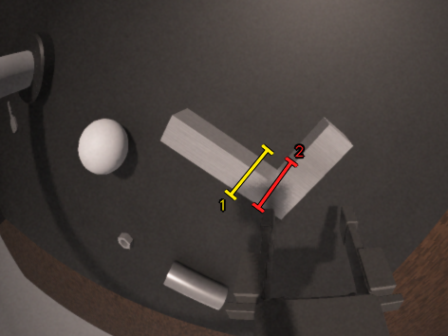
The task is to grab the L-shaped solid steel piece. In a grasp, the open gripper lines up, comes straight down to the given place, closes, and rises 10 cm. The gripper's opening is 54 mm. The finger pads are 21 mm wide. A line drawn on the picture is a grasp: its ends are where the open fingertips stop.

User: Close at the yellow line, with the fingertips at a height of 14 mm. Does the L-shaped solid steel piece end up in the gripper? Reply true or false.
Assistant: true
